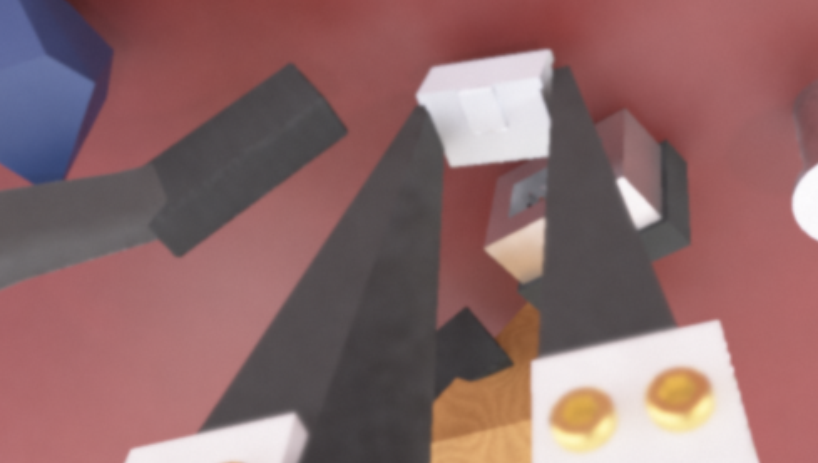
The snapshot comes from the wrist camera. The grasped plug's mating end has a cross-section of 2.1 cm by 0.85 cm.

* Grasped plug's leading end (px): (511, 147)
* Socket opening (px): (554, 178)
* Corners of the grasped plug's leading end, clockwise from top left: (464, 139), (570, 126), (561, 155), (451, 167)
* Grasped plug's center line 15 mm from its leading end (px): (485, 77)
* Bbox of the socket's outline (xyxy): [508, 137, 602, 218]
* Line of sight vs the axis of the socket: 61 deg
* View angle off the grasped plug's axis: 58 deg
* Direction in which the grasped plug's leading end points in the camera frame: [0.29, 0.84, 0.46]
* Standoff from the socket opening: 11.8 mm
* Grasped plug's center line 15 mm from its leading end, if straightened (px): (455, 92)
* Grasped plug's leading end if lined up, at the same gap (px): (514, 137)
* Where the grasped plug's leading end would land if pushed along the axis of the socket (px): (551, 187)
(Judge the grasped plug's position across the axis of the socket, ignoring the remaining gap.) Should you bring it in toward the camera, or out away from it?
Out away from it
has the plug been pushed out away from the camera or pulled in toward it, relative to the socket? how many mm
pulled in toward the camera, 1.6 mm
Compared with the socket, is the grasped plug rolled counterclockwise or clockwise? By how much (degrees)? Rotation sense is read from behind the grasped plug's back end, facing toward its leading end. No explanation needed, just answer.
Clockwise, 4 deg
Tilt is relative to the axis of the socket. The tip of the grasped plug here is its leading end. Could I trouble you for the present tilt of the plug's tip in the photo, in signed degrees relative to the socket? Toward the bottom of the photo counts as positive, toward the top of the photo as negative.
+21°
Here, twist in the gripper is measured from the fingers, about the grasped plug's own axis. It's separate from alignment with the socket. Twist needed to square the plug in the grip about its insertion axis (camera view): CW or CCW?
CCW
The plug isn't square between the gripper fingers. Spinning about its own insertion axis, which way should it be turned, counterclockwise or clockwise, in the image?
counterclockwise
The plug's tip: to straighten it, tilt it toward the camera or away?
Toward, by 8°.
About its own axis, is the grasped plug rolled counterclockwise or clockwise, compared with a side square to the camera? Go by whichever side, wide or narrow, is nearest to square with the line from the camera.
Clockwise
